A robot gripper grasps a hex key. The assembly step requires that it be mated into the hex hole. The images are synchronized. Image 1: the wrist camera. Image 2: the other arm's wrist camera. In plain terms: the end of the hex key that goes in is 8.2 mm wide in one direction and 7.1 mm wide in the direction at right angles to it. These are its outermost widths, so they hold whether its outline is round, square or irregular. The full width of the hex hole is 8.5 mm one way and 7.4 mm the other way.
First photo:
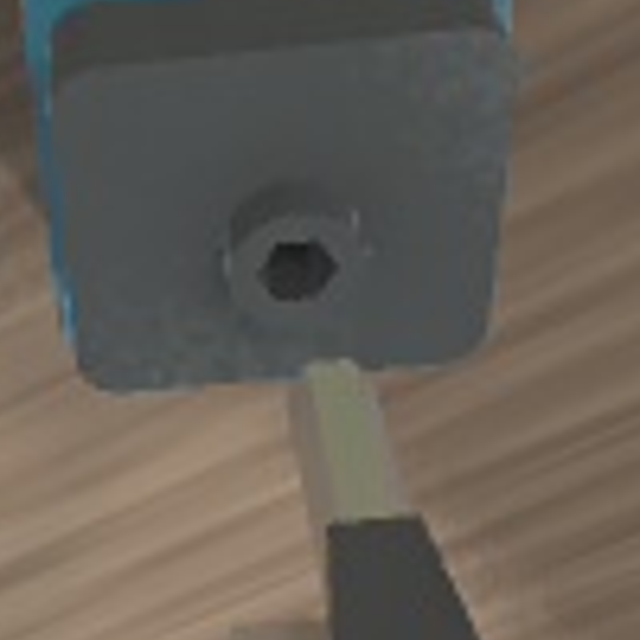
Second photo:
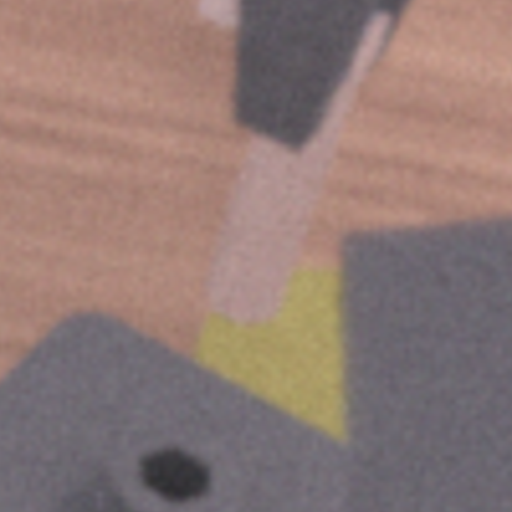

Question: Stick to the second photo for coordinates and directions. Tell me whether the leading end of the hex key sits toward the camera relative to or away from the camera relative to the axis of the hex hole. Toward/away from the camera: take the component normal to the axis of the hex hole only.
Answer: away
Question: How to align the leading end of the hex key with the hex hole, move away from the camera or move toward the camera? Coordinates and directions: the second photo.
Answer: toward
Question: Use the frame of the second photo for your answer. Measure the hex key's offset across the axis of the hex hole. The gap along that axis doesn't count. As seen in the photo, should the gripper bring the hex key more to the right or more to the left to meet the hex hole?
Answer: It should bring it more to the left.
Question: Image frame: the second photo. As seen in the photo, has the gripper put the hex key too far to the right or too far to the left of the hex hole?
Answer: It has put it too far to the right.
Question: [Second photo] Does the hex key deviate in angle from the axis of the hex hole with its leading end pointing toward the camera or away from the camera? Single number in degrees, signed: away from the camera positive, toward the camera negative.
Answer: -3
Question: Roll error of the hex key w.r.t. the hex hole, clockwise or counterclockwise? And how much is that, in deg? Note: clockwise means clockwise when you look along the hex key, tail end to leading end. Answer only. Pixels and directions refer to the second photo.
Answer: counterclockwise, 2°
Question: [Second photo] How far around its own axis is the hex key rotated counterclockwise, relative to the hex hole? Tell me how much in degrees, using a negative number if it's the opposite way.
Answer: +2
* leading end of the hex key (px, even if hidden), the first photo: [328, 388]
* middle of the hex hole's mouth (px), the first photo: [297, 271]
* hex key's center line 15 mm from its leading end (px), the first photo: [353, 497]
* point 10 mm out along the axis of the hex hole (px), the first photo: [310, 333]
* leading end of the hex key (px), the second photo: [239, 302]
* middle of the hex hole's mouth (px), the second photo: [175, 475]
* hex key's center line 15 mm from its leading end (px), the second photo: [277, 187]
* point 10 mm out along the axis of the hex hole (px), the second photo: [195, 408]
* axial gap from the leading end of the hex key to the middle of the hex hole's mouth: 22 mm
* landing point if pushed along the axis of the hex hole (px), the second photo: [192, 455]
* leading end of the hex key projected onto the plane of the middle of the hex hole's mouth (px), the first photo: [296, 242]
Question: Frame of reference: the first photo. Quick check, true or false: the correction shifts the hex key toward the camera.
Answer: False
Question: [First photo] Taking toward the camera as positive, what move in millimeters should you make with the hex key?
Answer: -4 mm
